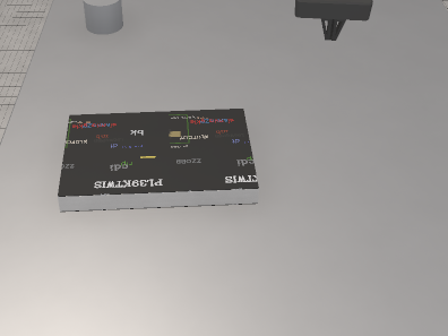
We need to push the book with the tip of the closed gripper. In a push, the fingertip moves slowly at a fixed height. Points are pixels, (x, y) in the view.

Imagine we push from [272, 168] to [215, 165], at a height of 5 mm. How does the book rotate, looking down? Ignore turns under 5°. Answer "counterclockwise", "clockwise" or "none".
none
